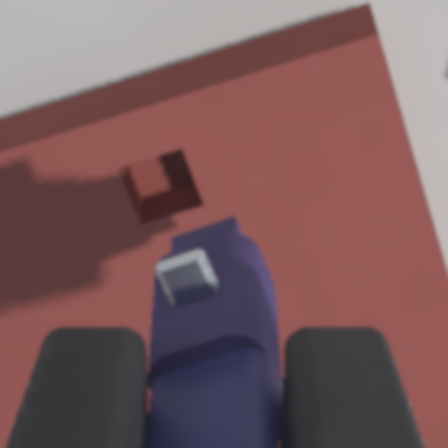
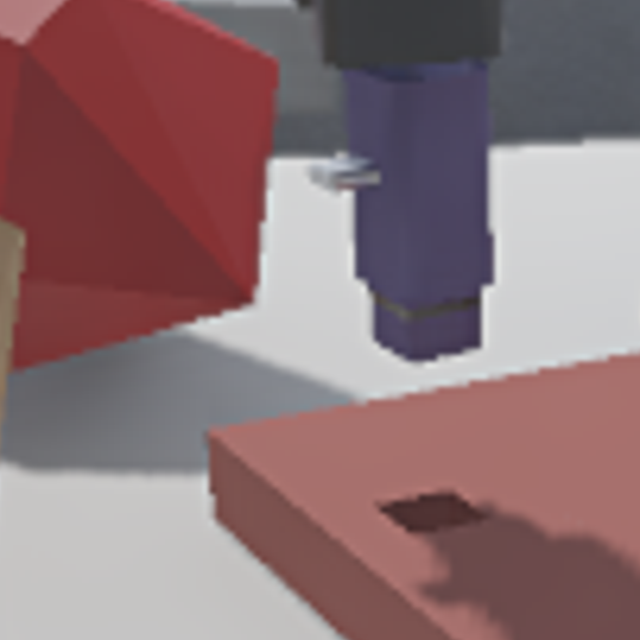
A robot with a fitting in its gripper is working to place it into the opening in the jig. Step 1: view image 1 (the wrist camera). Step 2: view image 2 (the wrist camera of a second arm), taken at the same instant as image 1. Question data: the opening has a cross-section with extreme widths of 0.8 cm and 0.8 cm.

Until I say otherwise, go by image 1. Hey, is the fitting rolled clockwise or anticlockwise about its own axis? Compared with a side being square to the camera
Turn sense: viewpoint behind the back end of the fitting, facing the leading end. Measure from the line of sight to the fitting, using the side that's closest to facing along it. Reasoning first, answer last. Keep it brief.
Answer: Across its leading end, its midline runs from (184, 263) to (246, 241)
Square to the camera, that would run from (181, 252) to (249, 252)
So it's rolled about 21° anticlockwise
So: anticlockwise
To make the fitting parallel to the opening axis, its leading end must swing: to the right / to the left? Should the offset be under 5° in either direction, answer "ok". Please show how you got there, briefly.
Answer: Leading end at (215, 252)
30 mm back along its center line: (215, 420)
If it were straight, that would be at (219, 427)
The difference has a component of 4.7 px to the left
At about 11.11 px/mm, that's 4.7 / 11.11 = 0.4 mm
Its back end leans asin(0.4 / 30) = 1° that way, so its leading end points to the right
So: ok
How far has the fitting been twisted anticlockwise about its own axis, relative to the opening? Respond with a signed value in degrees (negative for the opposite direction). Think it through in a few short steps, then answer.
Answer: Across its leading end, its midline runs from (184, 263) to (246, 241)
Matched to the opening, that would run from (183, 261) to (247, 243)
So it's rolled about 3° anticlockwise
So: 3
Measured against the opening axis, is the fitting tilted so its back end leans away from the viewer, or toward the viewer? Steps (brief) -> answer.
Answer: Leading end at (215, 252)
30 mm back along its center line: (215, 420)
If it were straight, that would be at (219, 427)
The difference has a component of 7.2 px toward the viewer
At about 8.81 px/mm, that's 7.2 / 8.81 = 0.8 mm
Its back end leans asin(0.8 / 30) = 2° that way, so its leading end points away from the viewer
So: toward
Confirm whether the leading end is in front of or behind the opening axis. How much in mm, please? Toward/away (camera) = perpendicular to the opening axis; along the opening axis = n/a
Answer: behind, 0.6 mm
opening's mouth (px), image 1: (161, 187)
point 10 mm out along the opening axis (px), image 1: (159, 231)
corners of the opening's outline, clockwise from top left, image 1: (117, 168), (182, 148), (204, 205), (140, 224)
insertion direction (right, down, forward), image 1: [-0.01, -0.52, 0.85]
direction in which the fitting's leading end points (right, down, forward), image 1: [0.00, -0.50, 0.87]
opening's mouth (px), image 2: (431, 512)
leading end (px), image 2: (426, 346)
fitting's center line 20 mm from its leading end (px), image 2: (417, 124)
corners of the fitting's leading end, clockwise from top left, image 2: (372, 343), (442, 327), (482, 350), (411, 366)
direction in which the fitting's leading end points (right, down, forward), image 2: [0.02, 0.86, 0.50]
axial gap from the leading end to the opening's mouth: 13.5 mm
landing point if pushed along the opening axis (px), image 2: (429, 486)
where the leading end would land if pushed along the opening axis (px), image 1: (213, 191)
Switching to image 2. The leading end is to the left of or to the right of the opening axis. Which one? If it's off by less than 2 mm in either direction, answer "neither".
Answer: neither
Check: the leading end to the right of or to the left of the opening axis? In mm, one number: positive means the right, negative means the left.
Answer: -0.2
